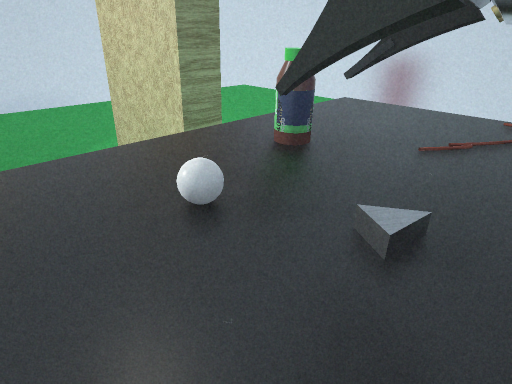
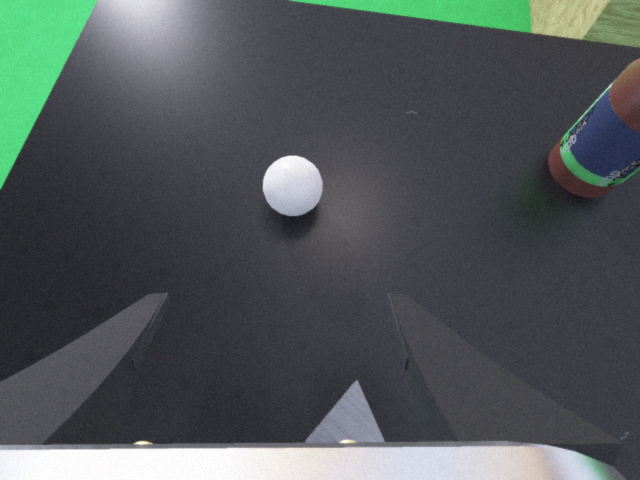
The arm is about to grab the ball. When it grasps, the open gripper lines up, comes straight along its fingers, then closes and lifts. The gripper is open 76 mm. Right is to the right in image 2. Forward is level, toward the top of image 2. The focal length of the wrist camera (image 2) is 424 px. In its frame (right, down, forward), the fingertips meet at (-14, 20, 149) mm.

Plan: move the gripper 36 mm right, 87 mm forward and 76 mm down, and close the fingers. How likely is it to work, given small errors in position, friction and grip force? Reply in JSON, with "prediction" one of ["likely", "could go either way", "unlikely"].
{"prediction": "unlikely"}
